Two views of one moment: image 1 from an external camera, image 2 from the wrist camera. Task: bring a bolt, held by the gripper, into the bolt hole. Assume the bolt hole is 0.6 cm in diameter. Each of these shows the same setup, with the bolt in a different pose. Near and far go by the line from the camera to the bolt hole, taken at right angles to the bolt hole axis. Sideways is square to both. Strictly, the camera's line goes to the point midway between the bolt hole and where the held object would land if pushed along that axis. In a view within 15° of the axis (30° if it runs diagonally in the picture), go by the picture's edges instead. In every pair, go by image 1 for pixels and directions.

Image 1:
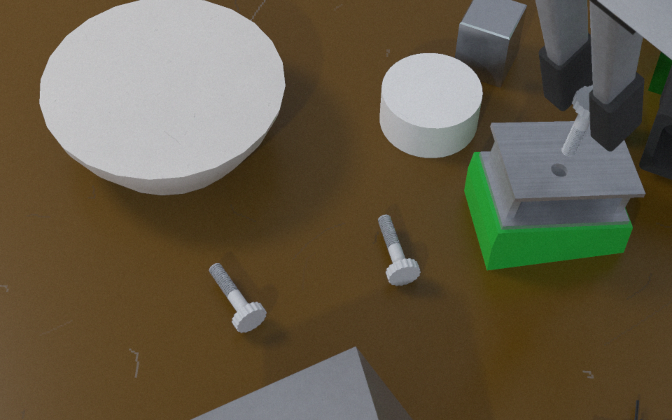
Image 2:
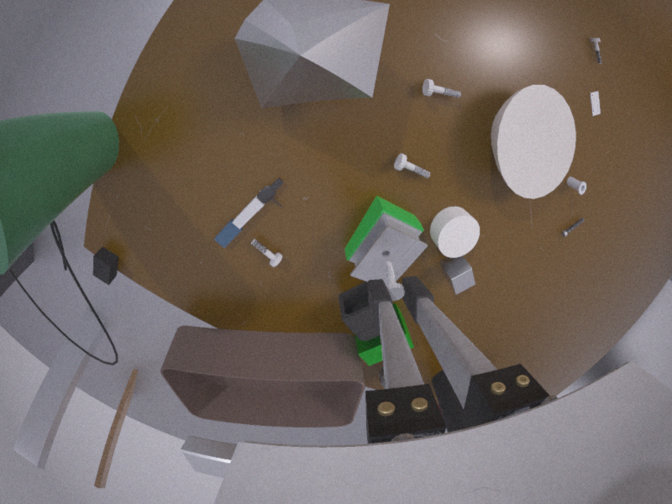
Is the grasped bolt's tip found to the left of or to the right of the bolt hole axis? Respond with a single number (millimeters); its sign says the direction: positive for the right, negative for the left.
0

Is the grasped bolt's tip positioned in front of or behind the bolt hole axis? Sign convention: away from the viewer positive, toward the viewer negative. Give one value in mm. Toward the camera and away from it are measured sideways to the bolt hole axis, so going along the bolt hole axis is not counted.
0

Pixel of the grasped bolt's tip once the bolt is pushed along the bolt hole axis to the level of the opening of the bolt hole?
(559, 170)

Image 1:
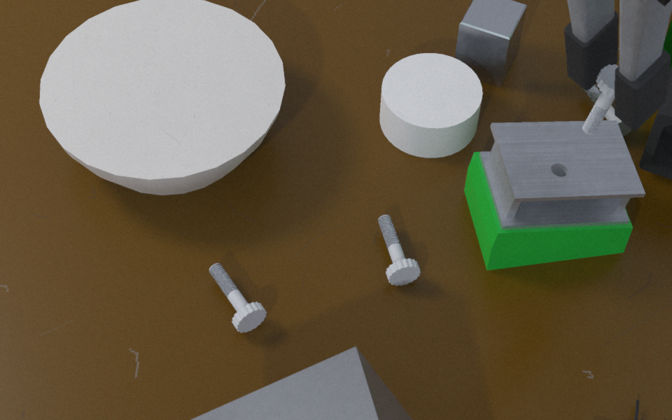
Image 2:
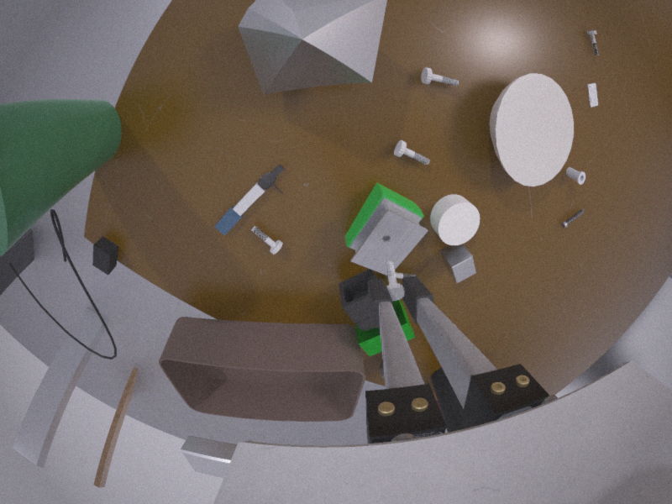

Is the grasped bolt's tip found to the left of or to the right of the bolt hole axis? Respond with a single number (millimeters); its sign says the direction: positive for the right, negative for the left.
3

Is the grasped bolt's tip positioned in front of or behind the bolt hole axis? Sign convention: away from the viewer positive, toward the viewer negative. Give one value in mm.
7

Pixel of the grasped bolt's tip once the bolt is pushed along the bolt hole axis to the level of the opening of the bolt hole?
(573, 160)

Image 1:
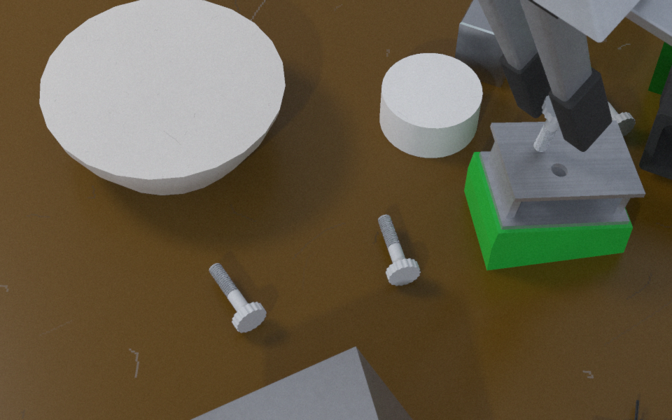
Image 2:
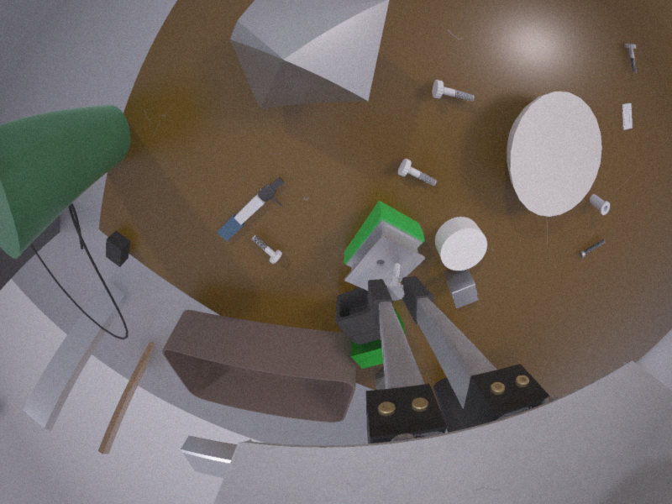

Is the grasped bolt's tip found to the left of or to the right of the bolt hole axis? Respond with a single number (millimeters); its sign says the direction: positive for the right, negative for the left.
-10

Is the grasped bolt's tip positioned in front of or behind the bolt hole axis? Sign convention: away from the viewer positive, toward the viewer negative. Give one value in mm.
5

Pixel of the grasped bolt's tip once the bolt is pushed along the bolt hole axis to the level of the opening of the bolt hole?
(538, 149)

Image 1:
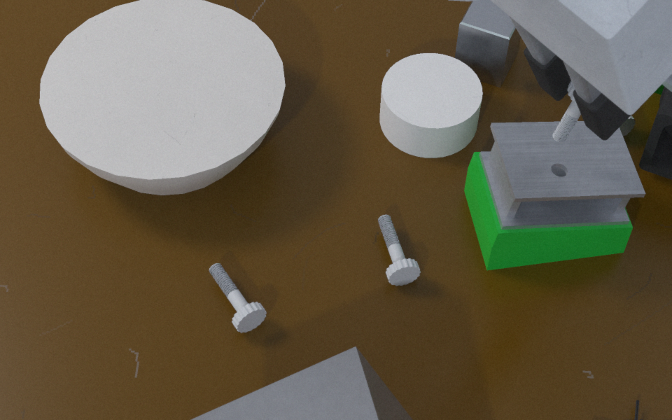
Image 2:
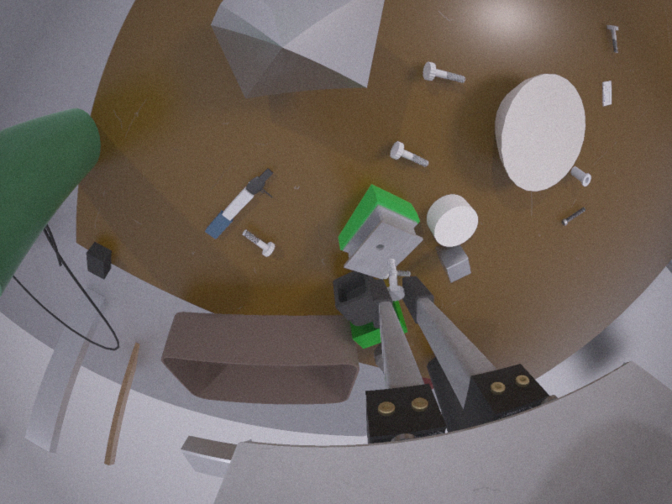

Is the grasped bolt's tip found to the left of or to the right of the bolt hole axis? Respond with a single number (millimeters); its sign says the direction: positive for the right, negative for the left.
-5

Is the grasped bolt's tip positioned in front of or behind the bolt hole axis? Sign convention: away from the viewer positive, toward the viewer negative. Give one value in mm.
3

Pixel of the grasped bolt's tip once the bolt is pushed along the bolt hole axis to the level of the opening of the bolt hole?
(549, 157)

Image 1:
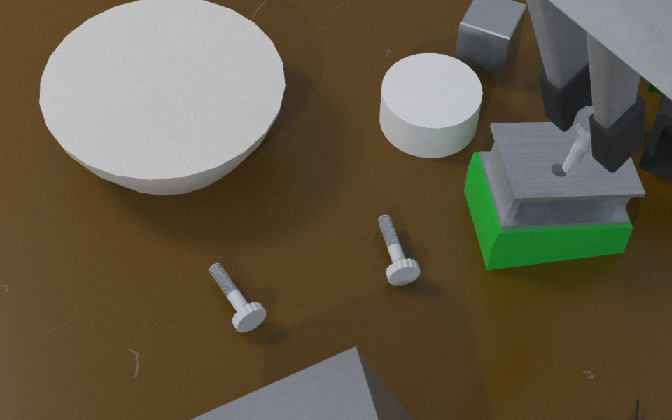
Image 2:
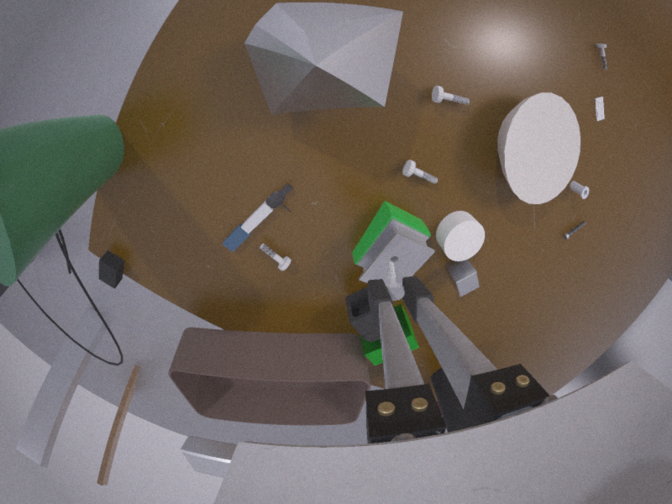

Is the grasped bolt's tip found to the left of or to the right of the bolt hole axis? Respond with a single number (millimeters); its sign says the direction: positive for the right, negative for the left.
3

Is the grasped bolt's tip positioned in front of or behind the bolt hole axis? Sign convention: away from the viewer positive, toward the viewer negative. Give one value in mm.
-7

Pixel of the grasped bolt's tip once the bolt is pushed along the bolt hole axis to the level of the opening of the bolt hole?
(560, 186)
